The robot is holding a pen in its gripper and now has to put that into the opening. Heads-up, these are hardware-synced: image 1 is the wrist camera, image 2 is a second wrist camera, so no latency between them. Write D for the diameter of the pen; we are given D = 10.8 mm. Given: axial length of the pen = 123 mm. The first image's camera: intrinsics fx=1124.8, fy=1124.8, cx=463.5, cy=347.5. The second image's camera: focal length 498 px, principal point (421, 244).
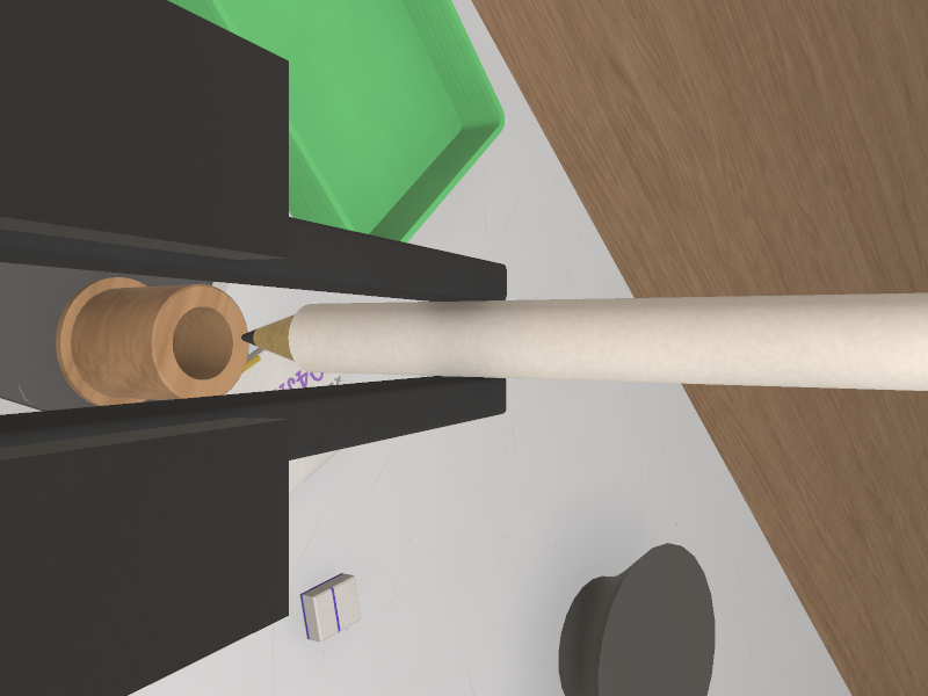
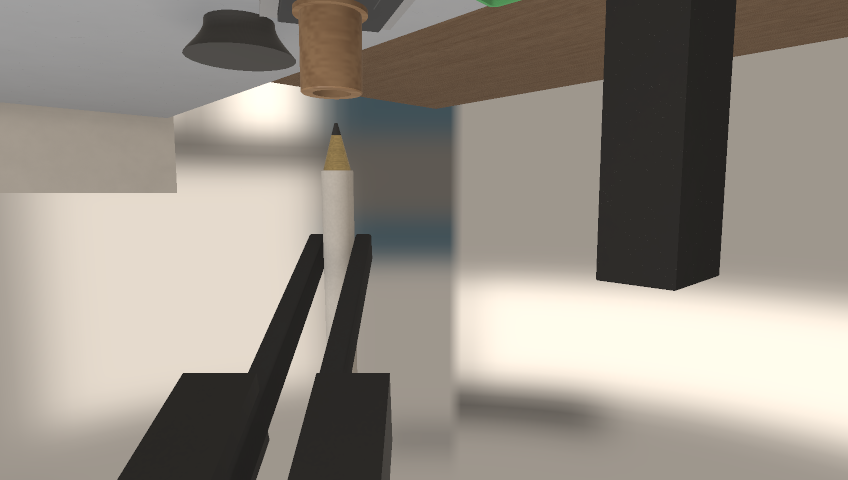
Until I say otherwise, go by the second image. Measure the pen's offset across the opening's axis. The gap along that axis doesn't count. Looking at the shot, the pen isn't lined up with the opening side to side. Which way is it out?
Right

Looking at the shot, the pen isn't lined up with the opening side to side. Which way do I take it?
Left

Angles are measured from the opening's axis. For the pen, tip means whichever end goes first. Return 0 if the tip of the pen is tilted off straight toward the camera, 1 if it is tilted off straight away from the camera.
0

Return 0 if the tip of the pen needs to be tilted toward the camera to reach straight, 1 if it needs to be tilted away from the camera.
1

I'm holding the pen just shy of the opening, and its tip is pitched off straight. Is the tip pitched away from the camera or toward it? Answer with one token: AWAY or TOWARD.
TOWARD

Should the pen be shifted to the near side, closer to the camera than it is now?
Yes

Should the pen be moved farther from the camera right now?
No
